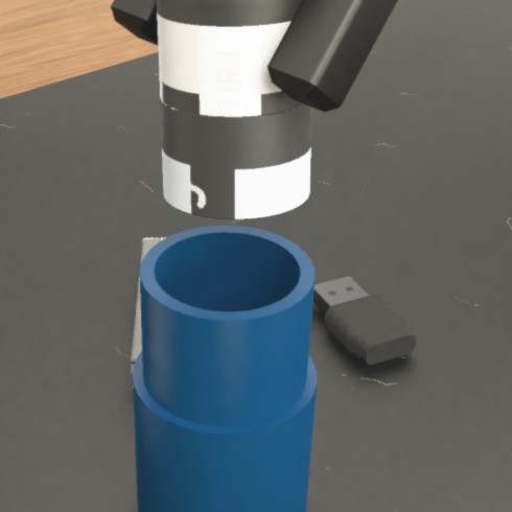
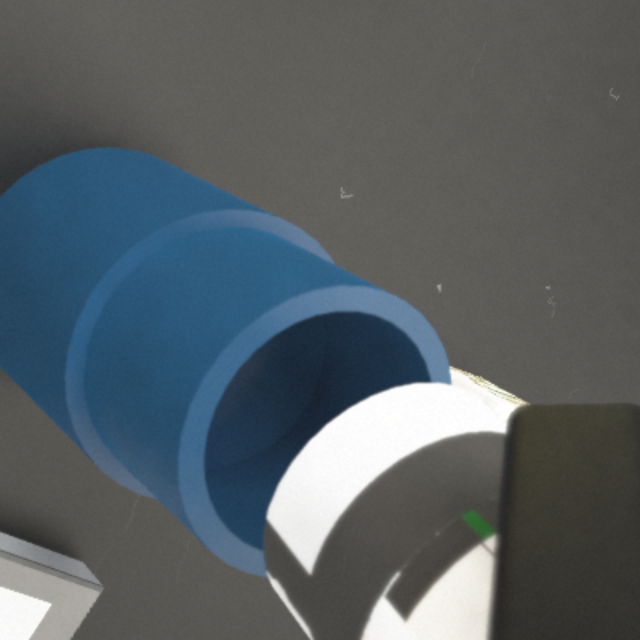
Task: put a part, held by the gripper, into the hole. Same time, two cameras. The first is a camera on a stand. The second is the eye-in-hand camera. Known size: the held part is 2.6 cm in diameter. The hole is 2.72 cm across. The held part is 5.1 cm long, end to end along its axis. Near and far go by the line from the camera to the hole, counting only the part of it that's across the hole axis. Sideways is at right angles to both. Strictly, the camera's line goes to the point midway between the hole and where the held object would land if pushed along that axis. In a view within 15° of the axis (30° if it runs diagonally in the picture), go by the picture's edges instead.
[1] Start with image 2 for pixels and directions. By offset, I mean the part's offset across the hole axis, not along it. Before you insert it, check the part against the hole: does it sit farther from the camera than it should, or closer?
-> Closer
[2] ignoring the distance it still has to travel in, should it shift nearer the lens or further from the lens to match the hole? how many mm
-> further from the lens, 1.2 mm
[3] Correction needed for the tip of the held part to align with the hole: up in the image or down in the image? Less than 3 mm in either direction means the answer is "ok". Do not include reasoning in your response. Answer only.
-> ok
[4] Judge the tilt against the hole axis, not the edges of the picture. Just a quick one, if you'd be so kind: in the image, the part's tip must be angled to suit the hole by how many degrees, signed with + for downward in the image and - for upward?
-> +8°
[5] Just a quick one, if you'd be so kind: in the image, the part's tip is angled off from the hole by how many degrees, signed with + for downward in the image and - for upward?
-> -8°
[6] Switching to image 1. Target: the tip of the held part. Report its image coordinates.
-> (236, 193)
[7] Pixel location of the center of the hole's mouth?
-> (227, 269)
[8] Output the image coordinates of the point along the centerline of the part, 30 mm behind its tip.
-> (235, 23)
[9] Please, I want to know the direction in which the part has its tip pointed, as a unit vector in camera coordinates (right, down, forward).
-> [0.03, 0.89, 0.45]
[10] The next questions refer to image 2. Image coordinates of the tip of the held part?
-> (390, 504)
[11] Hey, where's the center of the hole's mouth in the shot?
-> (326, 435)
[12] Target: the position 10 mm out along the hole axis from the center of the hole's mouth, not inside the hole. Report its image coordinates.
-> (378, 472)
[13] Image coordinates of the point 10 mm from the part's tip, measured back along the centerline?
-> (445, 564)
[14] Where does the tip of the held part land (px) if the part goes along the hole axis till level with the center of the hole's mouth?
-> (308, 443)
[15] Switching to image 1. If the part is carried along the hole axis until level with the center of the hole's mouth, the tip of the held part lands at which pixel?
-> (234, 265)
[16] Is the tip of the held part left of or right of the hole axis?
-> right
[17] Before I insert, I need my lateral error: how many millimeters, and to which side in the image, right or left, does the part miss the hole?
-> 1.3 mm, right
